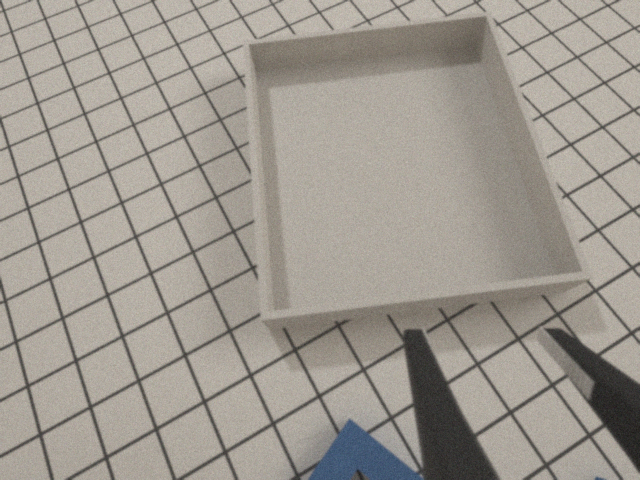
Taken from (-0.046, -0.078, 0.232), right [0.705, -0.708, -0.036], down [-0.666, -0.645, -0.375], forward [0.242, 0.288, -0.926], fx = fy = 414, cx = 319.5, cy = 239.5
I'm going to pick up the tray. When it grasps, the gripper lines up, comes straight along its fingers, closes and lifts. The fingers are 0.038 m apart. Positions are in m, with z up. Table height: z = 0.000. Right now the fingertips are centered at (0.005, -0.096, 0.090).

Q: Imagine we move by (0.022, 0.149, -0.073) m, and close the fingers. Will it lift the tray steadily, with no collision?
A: Yes

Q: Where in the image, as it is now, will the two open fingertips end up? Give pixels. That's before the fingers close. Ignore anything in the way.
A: (235, 157) and (296, 156)

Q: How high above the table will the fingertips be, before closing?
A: 0.016 m

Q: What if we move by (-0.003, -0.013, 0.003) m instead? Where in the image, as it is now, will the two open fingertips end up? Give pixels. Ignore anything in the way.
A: (452, 367) and (573, 366)

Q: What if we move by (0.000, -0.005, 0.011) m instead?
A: (442, 339) and (568, 338)

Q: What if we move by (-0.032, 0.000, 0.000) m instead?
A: (359, 405) and (480, 405)

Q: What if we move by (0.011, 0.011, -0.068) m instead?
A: (395, 325) and (471, 324)
